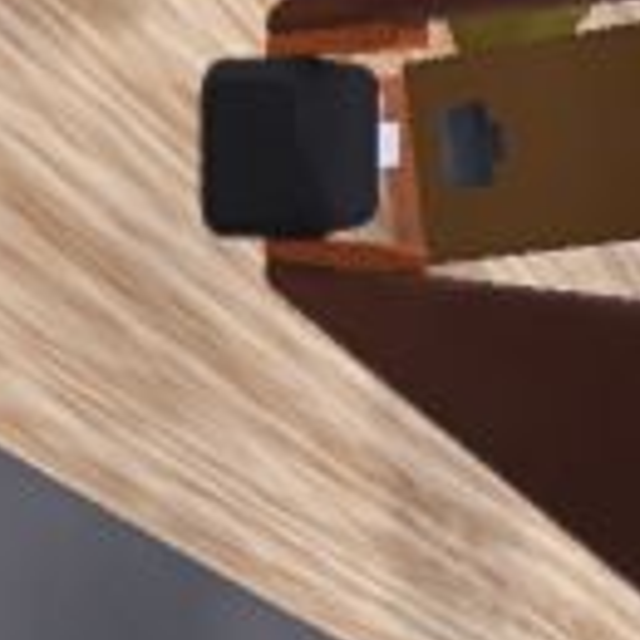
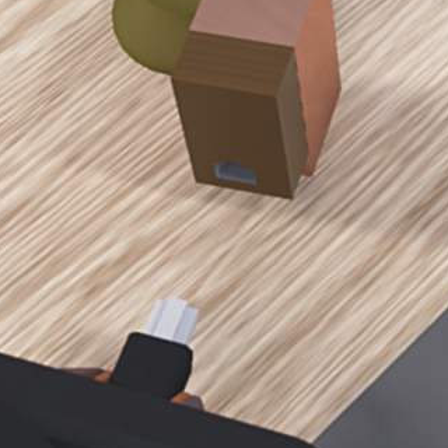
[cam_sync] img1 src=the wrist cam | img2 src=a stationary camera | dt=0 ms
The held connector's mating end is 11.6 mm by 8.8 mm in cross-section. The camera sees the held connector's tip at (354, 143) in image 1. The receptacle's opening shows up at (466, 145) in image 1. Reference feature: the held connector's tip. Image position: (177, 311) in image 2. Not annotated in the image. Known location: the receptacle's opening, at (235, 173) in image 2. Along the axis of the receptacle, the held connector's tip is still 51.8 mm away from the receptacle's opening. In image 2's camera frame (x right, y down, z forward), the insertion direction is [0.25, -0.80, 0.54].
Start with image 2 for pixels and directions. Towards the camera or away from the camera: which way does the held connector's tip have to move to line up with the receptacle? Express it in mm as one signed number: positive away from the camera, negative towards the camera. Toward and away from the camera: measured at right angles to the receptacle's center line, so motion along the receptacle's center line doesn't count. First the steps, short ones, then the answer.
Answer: Image 2: leading end at (177, 311), receptacle at (235, 173)
Image 1: leading end at (354, 143), receptacle at (466, 145)
Let g be the gap along the axis, d the offset away from image 2's camera, and s the offset to the right in image 2
s ≈ -1.9 mm
In image 2 it looks 40.6 mm out along the axis: 0.85 g + 0.53 d = 40.6
In image 1 it looks 13.3 mm out along the axis: 0.37 g + 0.91 d + 0.18 s = 13.3
Solving: g = 51.5 mm, d = -5.9 mm
Final answer: 5.9

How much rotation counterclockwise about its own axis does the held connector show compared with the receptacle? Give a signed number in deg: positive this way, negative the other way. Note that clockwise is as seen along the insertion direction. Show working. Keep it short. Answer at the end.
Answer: Across its leading end, its midline runs from (157, 305) to (198, 316)
Matched to the receptacle, that would run from (157, 307) to (198, 314)
So it's rolled about 8° clockwise
Final answer: -8

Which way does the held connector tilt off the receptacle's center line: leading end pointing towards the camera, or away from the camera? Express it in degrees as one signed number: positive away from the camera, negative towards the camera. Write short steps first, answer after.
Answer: If it were straight, the held connector would be seen about 63° from end-on
It's seen about 52° from end-on
Its back end leans 63 - 52 = 11° towards the camera, so its leading end points away from the camera
Final answer: 11

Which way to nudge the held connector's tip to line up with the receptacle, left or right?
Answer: Right
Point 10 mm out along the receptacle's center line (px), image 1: (440, 146)
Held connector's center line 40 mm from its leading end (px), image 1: (255, 148)
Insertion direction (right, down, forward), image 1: [0.56, 0.04, 0.83]
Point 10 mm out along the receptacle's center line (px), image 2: (225, 200)
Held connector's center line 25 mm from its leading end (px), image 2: (148, 381)
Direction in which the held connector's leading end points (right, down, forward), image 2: [0.22, -0.68, 0.70]
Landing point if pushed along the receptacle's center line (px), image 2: (233, 160)
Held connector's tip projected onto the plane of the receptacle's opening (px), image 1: (507, 140)

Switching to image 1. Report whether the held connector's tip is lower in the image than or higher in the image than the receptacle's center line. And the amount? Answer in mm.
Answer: Higher, 0.6 mm
